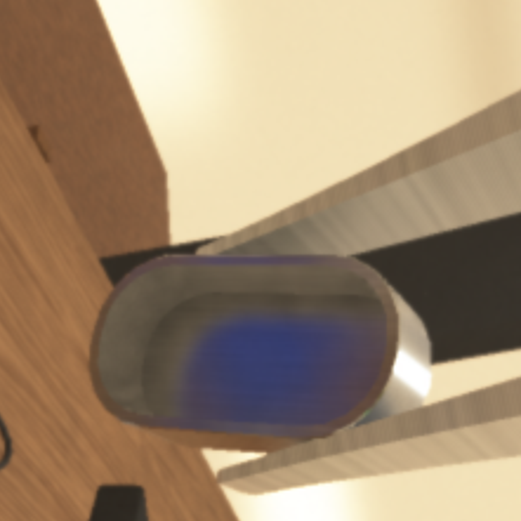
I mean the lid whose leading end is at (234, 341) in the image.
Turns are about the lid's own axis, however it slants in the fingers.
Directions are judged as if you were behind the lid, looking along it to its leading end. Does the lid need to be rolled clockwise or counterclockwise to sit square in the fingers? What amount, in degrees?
clockwise, 18°
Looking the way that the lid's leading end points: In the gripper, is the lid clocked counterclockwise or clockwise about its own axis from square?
counterclockwise
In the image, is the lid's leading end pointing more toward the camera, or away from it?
toward
